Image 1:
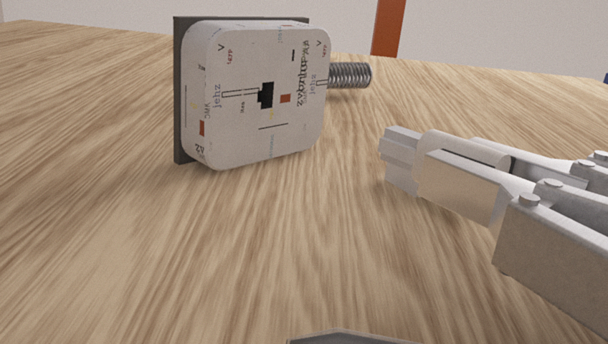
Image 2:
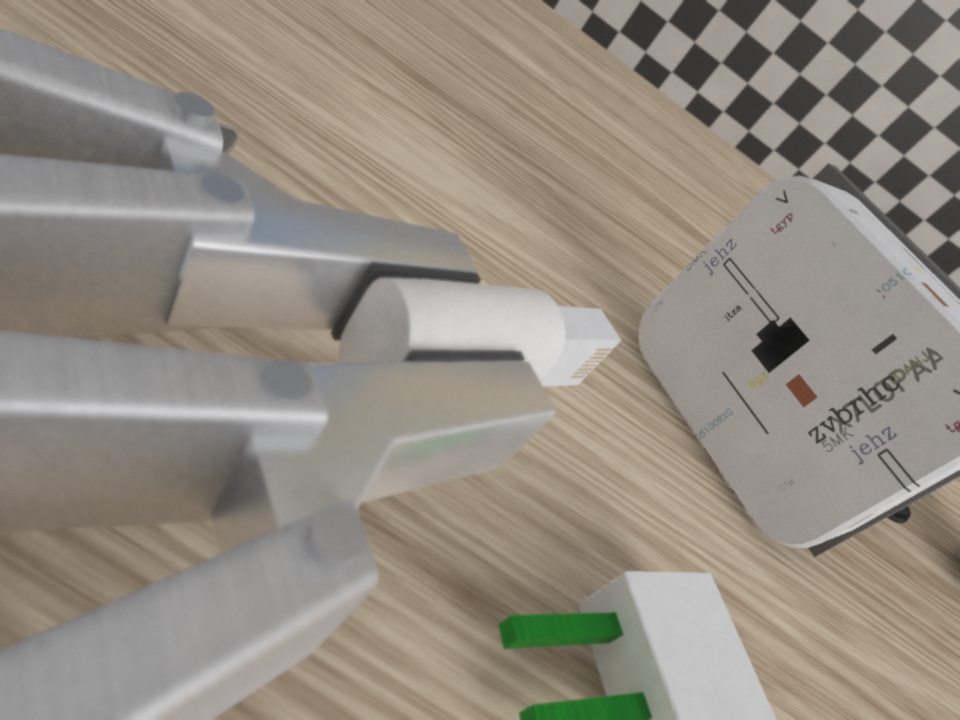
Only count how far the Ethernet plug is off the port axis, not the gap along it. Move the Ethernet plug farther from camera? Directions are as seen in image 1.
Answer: No
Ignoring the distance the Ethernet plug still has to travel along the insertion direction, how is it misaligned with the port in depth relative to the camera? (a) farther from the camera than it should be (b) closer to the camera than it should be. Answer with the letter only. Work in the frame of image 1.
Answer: a
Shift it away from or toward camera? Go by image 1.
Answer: Toward
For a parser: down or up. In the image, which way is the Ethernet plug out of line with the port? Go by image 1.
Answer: down
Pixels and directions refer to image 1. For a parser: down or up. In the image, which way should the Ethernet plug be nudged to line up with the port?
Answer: up
